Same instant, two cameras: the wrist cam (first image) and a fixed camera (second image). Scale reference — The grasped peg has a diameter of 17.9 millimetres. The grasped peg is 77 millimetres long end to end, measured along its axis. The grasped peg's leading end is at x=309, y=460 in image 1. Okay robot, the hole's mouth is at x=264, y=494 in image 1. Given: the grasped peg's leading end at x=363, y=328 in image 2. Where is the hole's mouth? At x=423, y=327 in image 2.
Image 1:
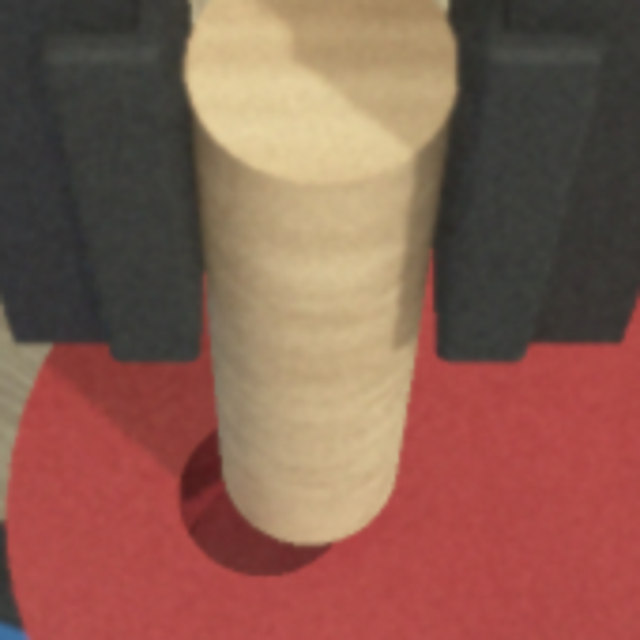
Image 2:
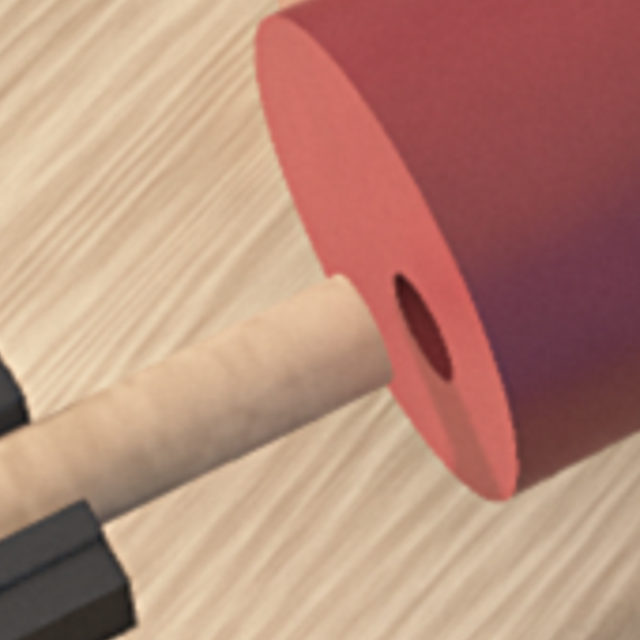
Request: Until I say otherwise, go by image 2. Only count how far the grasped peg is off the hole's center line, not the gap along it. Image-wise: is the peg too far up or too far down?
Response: Too far up
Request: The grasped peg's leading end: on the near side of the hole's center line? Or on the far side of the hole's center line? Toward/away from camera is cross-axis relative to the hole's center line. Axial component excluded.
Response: Far side
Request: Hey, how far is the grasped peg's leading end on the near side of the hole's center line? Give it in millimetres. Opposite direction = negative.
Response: -3.1
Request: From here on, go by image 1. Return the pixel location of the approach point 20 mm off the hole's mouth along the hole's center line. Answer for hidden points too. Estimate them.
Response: x=260, y=427
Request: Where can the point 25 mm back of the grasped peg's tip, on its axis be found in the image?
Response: x=312, y=366
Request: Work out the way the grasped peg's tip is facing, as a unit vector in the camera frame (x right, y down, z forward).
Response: [-0.01, 0.35, 0.94]
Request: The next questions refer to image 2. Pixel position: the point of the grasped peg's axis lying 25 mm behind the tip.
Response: x=212, y=403
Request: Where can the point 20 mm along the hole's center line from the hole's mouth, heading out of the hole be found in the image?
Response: x=303, y=387
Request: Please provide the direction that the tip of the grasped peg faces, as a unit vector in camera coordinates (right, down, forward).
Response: [0.87, -0.42, 0.27]
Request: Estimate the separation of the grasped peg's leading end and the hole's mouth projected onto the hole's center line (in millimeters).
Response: 7.4 mm
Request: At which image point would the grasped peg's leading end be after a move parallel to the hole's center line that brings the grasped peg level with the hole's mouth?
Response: x=407, y=306
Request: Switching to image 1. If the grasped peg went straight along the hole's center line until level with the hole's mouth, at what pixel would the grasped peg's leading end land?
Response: x=309, y=484
